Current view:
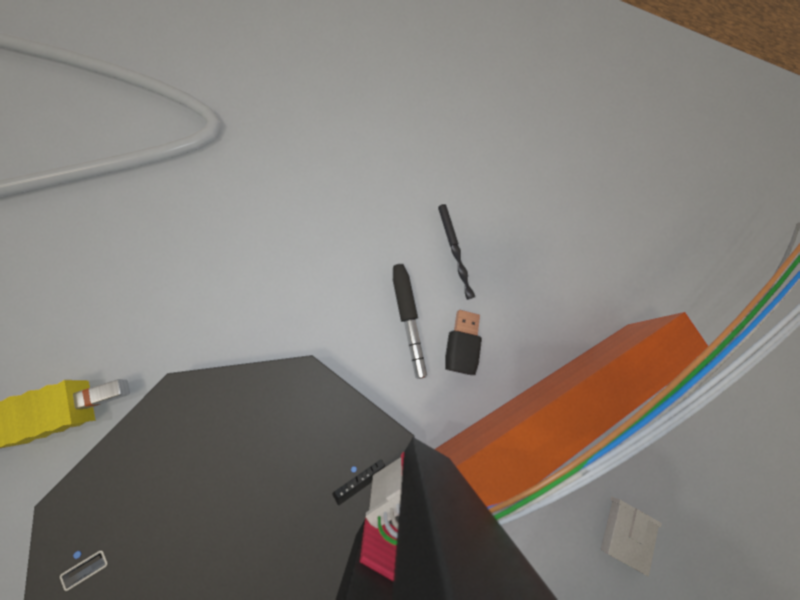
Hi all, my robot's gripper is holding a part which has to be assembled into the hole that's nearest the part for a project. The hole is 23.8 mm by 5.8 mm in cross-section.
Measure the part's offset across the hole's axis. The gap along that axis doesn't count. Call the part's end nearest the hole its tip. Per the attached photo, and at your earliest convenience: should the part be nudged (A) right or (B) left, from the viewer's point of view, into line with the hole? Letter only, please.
B

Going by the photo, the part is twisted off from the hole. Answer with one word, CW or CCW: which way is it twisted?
CCW

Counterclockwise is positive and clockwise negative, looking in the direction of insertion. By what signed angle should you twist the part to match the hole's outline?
-3°

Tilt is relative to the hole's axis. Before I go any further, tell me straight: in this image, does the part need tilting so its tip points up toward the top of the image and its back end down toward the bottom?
No

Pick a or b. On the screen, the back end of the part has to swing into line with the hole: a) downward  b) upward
b

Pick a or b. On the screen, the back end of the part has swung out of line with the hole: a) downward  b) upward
a

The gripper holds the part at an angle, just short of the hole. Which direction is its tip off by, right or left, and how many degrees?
Right, 9 degrees

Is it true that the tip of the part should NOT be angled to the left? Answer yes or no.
no

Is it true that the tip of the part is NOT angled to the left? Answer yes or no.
yes

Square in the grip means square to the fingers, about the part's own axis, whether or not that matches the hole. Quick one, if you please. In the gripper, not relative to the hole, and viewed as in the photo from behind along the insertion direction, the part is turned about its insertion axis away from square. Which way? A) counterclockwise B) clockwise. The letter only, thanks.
B

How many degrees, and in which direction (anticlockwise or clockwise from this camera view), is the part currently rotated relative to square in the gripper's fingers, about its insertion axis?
27°, clockwise

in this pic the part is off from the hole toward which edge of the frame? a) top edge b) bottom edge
a

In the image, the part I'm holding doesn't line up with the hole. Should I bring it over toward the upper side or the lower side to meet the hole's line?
lower
